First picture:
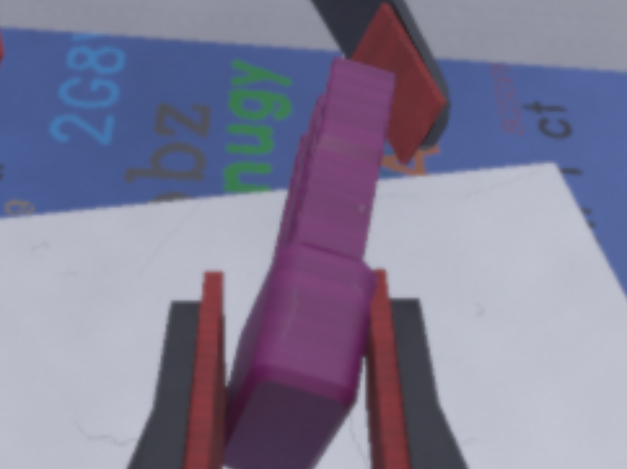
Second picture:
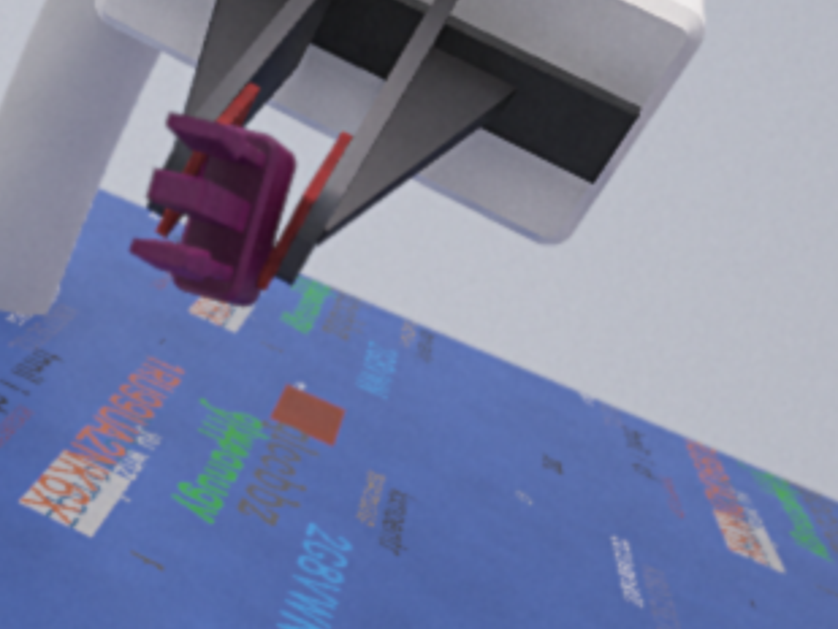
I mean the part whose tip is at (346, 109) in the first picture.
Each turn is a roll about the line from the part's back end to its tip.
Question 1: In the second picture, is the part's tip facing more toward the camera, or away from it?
Toward
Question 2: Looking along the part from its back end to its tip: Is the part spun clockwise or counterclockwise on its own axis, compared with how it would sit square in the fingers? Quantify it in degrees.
Clockwise, 13 degrees
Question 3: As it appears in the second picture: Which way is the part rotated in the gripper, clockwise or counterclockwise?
Counterclockwise
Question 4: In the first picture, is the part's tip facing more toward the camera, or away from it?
Away
